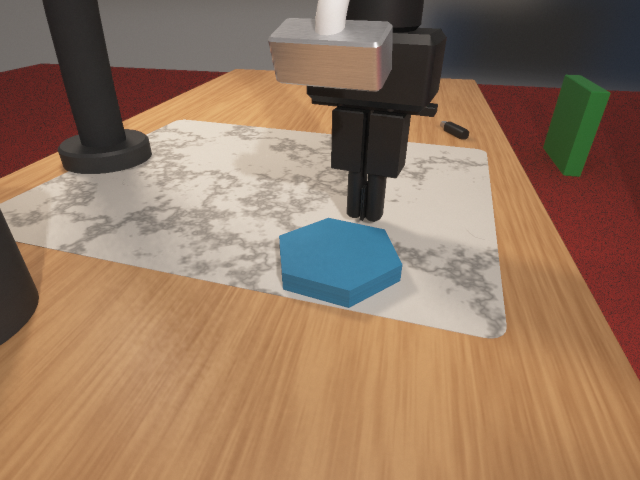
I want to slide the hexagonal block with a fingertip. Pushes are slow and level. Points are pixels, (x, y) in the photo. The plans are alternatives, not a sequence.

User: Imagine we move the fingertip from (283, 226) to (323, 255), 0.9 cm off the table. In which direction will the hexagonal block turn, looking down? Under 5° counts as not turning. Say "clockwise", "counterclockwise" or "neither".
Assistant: counterclockwise

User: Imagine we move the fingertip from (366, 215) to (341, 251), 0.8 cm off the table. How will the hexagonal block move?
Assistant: It slides along with almost no turn.

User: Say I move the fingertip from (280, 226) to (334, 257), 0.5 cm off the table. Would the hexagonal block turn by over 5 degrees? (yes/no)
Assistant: no

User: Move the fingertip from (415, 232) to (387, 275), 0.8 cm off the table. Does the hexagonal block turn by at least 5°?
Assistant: Yes

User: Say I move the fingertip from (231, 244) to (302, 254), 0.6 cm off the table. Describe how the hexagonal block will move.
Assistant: It slides along with almost no turn.

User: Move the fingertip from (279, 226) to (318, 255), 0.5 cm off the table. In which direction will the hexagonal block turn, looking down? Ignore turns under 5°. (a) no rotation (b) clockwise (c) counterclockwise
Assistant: c

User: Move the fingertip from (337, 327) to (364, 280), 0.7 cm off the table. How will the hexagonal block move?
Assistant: It slides, and turns counterclockwise by about 20° (seen from above).

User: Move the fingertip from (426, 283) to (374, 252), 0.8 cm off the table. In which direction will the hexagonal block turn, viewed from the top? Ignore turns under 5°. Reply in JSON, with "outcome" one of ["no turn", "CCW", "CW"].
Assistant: {"outcome": "CCW"}

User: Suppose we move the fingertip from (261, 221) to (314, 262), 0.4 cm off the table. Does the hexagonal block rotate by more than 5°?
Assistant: Yes.
